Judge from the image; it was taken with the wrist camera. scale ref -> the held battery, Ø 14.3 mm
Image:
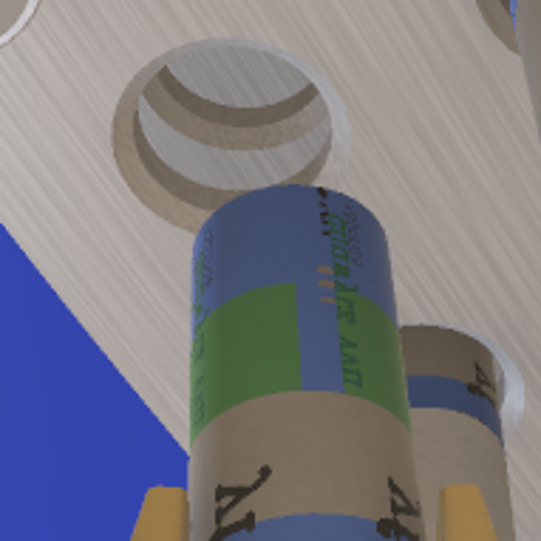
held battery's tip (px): x=290, y=253
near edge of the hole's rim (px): x=236, y=55
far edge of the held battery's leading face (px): x=282, y=320
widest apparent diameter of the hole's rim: 202 px
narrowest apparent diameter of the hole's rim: 168 px
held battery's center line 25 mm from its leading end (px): x=306, y=527
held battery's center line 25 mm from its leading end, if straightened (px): x=279, y=493
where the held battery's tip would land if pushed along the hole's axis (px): x=294, y=164
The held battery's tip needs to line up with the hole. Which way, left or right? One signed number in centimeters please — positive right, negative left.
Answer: -0.5
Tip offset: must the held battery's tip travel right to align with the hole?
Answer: no
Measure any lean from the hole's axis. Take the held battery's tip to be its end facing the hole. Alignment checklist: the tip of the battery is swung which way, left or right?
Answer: left
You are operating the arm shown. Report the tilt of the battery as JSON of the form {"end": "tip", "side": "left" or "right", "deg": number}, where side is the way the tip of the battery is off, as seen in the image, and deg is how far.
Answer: {"end": "tip", "side": "left", "deg": 4}
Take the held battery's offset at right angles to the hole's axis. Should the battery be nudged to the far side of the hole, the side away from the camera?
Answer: No
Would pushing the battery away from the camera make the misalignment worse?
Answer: Yes
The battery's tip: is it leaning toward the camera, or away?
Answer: toward
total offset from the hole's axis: 0.5 cm
